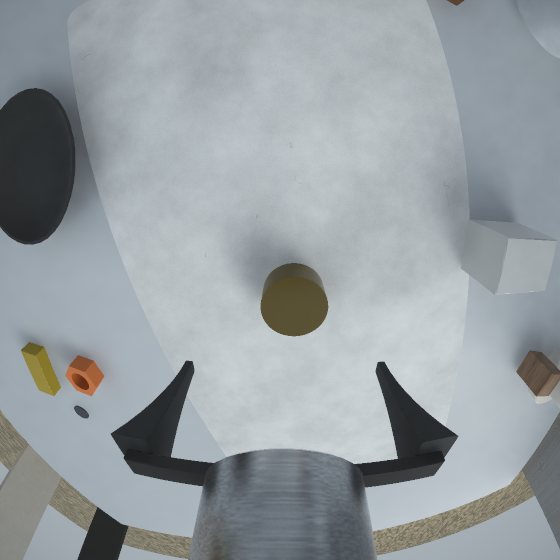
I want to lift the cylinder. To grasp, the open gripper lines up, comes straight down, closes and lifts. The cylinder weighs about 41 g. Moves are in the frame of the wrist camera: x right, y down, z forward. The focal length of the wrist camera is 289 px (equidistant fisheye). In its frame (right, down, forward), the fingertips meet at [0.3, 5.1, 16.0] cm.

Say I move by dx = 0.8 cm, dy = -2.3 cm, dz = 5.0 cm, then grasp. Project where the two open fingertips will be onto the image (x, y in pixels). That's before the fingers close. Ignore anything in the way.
[222, 316] and [366, 316]

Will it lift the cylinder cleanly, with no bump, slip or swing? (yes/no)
yes
